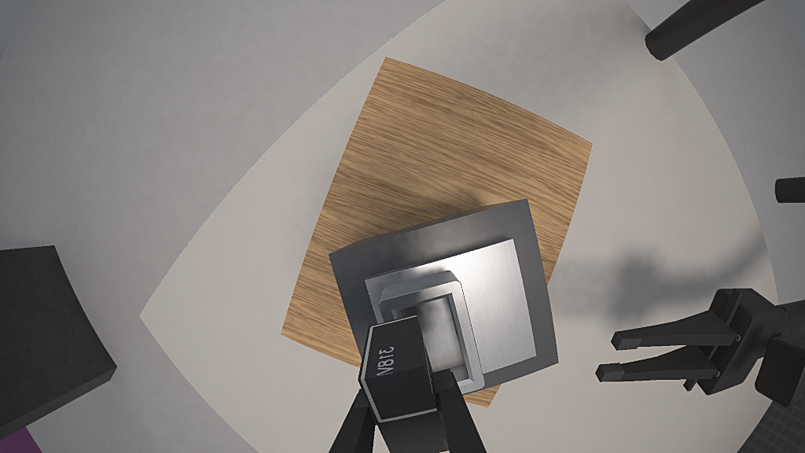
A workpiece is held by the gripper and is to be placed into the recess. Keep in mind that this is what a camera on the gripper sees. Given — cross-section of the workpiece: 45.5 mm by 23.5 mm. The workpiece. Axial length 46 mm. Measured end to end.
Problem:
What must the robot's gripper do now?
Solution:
Tilt the workpiece's tail end 6 degrees towards the camera, pivoting on its leading end. Shift the workpiece 15.4 mm right and 2.0 mm towards the camera. Then slide it straight in.
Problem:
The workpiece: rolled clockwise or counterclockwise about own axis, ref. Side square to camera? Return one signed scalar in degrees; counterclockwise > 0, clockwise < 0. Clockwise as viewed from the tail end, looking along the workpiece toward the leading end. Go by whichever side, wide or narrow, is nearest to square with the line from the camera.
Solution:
13
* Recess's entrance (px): [434, 348]
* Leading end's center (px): [404, 359]
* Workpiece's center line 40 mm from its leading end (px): [407, 409]
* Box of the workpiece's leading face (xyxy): [368, 313, 437, 398]
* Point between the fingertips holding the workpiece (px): [406, 388]
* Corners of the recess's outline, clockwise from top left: [395, 311], [449, 297], [469, 380], [420, 393]
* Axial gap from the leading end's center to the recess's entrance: 6.3 mm
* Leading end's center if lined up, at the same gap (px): [435, 353]
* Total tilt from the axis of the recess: 6 degrees
